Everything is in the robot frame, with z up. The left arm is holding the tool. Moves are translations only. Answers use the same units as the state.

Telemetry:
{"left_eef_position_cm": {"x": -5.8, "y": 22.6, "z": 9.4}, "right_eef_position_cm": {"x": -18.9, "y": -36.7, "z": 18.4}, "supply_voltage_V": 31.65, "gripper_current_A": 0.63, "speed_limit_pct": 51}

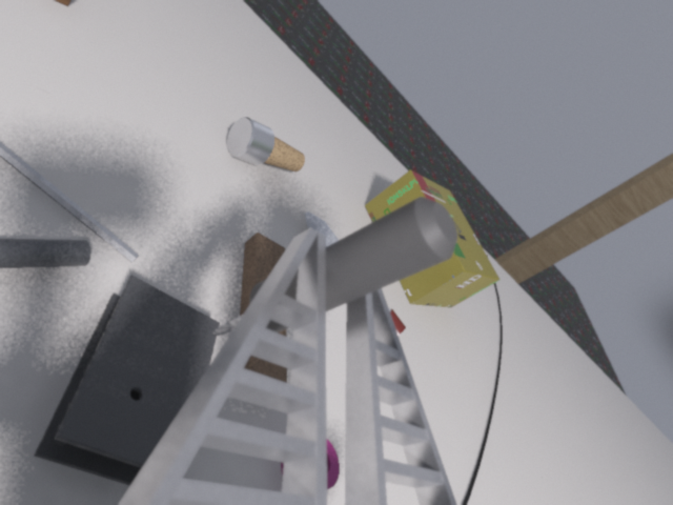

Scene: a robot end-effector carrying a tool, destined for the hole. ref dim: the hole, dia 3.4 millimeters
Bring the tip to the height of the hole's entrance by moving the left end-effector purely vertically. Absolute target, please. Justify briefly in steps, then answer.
Now at {"x": -5.8, "y": 22.6, "z": 9.4}
Move by {"x": 0.0, "y": 0.0, "z": -4.1}
x: -5.8 + 0.0 = -5.8
y: 22.6 + 0.0 = 22.6
z: 9.4 - 4.1 = 5.3
=> {"x": -5.8, "y": 22.6, "z": 5.3}
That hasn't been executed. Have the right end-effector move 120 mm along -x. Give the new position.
{"x": -30.9, "y": -36.7, "z": 18.4}
